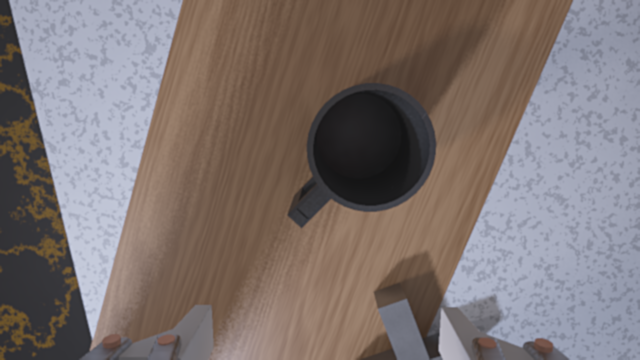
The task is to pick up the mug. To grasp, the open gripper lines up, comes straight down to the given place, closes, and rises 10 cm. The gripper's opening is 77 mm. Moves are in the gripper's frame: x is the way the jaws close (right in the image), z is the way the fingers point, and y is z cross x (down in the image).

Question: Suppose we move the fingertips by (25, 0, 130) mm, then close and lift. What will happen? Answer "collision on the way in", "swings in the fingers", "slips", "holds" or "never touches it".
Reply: collision on the way in

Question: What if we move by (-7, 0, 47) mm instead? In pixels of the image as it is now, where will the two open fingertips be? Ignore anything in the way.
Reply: (226, 271) and (396, 272)

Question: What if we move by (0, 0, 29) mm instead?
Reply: (232, 289) and (420, 290)

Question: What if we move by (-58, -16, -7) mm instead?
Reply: (22, 292) and (263, 294)

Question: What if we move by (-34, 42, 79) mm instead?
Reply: (194, 318) and (333, 319)

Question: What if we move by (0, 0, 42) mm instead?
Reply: (239, 275) and (413, 276)

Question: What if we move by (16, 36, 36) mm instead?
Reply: (274, 356) and (449, 358)

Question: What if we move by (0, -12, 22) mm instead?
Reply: (226, 269) and (426, 270)
